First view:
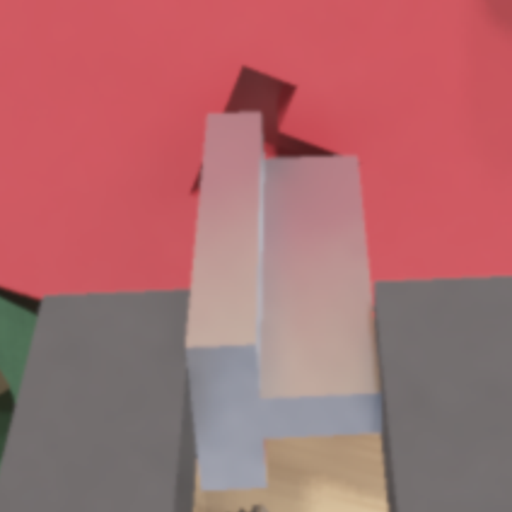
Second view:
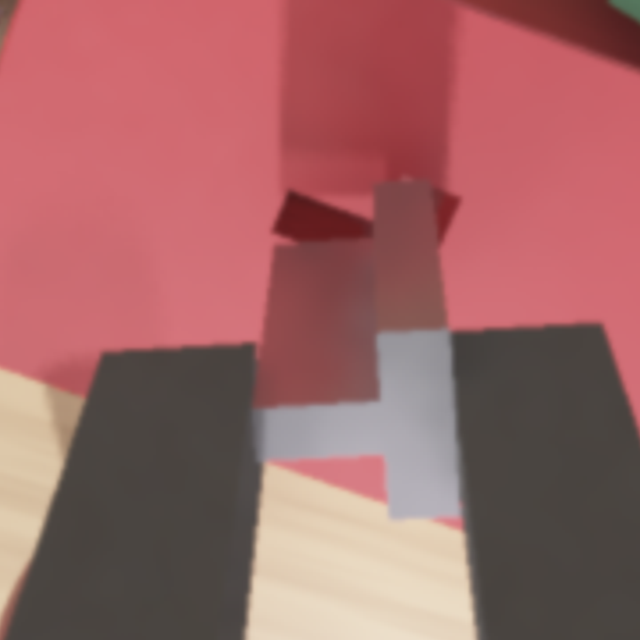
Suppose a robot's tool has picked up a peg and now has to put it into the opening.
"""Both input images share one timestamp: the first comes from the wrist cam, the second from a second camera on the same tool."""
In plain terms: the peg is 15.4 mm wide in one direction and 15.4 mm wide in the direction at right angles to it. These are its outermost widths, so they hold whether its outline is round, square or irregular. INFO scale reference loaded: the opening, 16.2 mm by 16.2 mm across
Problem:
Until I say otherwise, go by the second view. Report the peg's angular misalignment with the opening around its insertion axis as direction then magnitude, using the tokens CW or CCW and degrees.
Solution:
CCW 25.0
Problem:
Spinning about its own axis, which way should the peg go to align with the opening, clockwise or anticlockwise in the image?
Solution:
It should go clockwise.
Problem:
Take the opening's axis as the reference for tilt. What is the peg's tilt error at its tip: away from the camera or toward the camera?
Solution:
The tip is off by 7.3° away from the camera.
